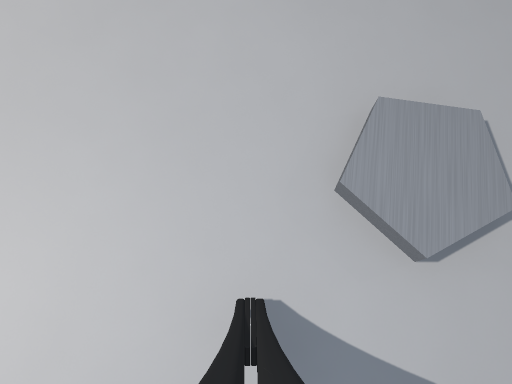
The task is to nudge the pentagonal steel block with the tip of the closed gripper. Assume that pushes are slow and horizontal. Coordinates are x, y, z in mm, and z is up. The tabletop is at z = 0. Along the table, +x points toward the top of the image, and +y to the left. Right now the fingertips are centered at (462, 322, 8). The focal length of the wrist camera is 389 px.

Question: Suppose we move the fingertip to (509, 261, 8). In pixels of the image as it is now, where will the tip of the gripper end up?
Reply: (387, 194)

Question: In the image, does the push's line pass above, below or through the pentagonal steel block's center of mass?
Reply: Through it

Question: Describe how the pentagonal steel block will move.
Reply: It slides along with almost no turn.

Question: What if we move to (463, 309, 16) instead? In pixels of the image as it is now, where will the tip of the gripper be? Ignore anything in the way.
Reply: (282, 302)

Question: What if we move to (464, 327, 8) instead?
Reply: (238, 302)

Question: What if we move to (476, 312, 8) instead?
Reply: (273, 271)

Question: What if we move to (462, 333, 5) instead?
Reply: (222, 305)
